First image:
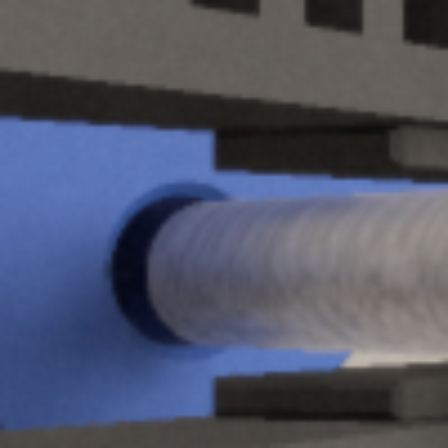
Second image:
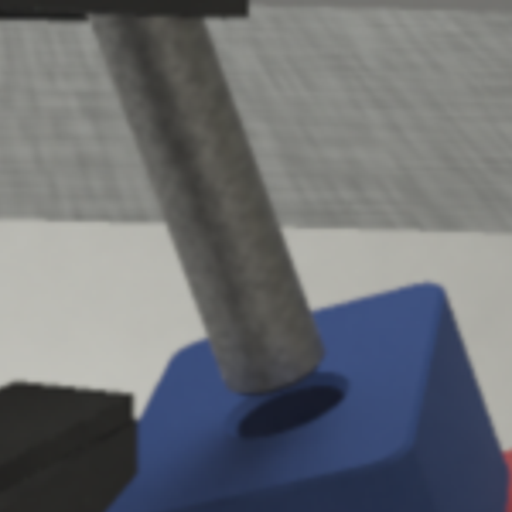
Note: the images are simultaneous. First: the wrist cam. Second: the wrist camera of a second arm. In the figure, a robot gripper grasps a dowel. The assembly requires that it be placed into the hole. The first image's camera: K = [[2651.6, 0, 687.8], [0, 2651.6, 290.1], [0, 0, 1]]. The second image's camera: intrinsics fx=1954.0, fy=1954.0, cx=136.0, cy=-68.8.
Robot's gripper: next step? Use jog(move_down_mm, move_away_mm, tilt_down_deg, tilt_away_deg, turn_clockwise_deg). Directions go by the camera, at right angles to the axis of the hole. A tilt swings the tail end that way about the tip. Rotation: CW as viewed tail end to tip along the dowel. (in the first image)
jog(-0.2, -0.1, 0, 0, 0)
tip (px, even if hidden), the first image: (209, 273)
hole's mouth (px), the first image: (187, 271)
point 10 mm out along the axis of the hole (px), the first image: (253, 271)
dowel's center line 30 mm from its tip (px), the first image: (433, 272)
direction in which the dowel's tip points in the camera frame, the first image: [-0.59, 0.00, 0.80]
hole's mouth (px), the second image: (286, 404)
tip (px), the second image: (278, 374)
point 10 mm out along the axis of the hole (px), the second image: (251, 307)
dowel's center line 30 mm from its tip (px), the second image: (168, 78)
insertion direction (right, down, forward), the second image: [0.34, 0.93, 0.12]
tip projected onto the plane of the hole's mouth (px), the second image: (288, 404)
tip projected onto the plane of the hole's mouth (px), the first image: (189, 273)
